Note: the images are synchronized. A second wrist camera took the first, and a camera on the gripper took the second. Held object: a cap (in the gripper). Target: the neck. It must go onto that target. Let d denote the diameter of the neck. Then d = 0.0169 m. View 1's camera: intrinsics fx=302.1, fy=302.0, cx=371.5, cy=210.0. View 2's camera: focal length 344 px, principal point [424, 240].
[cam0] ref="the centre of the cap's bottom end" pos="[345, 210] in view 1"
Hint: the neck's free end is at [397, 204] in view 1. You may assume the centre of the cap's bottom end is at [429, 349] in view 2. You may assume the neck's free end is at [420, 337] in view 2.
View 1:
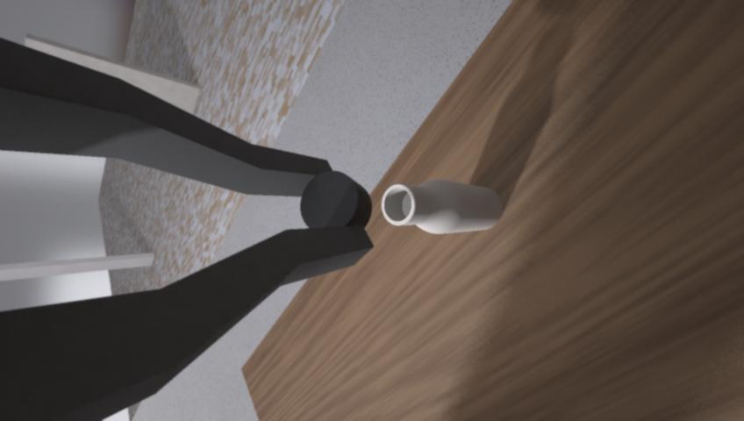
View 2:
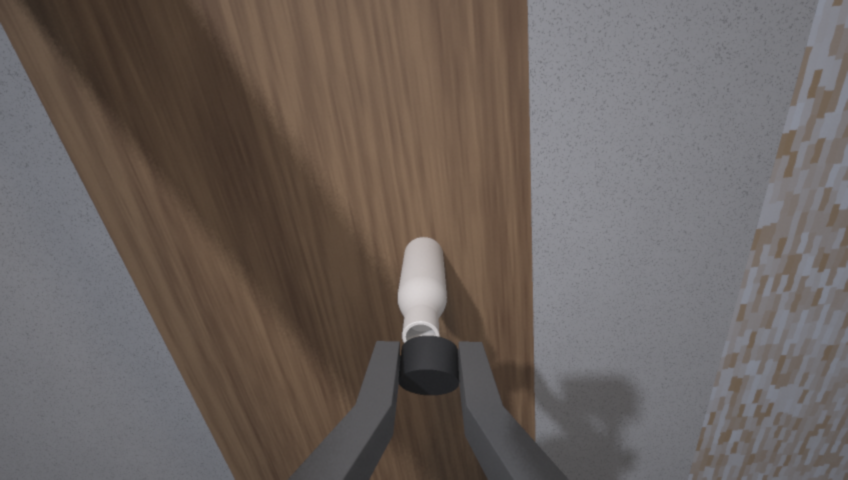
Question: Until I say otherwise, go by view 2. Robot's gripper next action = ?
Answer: Tilt the cap's tail end 22° nearer to the camera, pivoting on its leading end. Move the cap 3.8 mm to the left and 9.5 mm further from the camera. Then guide it straight on.

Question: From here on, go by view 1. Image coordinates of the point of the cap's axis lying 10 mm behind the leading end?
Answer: [332, 203]

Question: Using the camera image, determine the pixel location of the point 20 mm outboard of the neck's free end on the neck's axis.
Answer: [364, 202]

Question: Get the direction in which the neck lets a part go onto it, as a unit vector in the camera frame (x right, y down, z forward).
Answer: [0.65, 0.01, 0.76]

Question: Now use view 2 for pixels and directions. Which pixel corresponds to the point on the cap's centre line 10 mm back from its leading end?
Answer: [428, 374]

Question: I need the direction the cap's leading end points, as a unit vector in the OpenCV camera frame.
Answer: [0.04, -0.70, 0.72]

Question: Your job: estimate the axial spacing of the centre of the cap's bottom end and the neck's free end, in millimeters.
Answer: 19.9 mm

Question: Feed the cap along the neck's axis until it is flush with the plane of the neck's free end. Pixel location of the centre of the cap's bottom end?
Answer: [429, 319]

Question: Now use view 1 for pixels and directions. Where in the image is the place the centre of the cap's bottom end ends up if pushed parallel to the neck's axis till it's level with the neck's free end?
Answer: [378, 210]

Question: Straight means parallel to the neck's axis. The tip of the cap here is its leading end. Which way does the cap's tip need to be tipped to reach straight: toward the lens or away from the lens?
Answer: Toward the lens, by 18°.

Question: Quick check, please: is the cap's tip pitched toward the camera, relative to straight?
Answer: No
